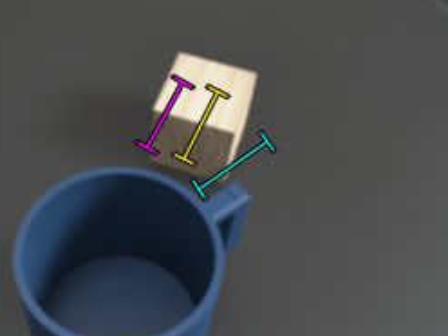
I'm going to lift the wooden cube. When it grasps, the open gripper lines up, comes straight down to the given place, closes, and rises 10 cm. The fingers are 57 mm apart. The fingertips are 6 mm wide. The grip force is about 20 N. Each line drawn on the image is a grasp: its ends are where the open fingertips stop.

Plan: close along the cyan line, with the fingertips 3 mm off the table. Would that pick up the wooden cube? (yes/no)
no
